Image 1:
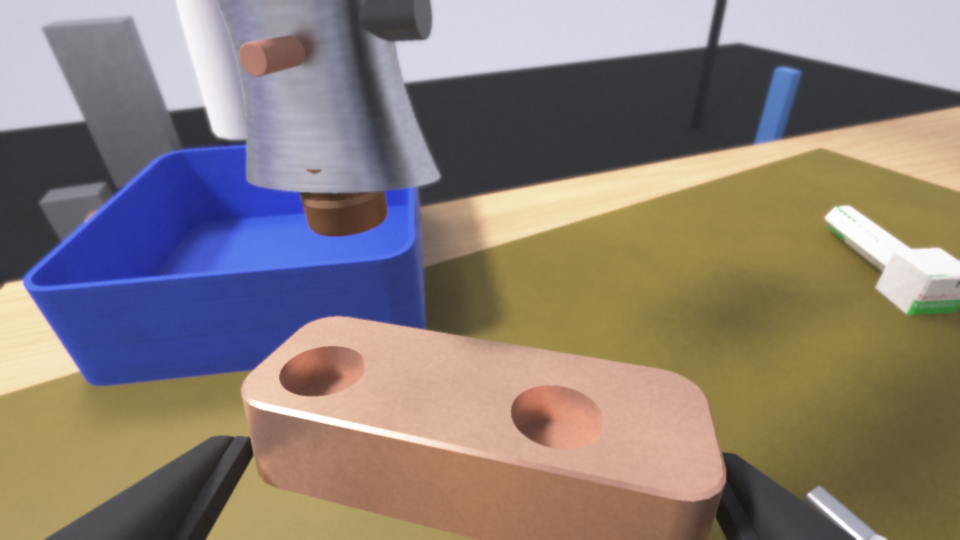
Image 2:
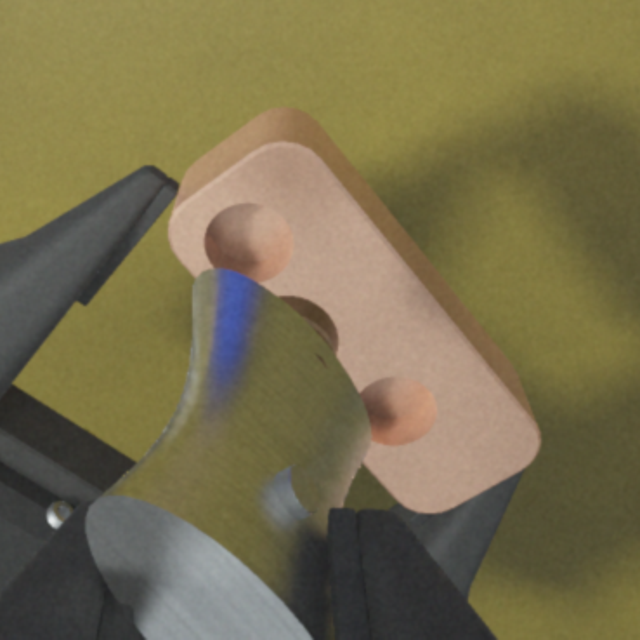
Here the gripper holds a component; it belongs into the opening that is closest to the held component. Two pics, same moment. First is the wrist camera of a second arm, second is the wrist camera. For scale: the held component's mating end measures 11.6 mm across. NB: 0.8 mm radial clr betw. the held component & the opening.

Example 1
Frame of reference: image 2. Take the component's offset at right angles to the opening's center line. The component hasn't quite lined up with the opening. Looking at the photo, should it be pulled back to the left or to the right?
It should be pulled back to the left.
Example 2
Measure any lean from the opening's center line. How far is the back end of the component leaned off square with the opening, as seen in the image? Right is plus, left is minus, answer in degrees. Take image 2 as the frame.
-7°
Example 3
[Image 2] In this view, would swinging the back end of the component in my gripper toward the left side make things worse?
Yes
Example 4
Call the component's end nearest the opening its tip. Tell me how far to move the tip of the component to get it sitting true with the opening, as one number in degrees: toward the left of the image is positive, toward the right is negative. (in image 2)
7°
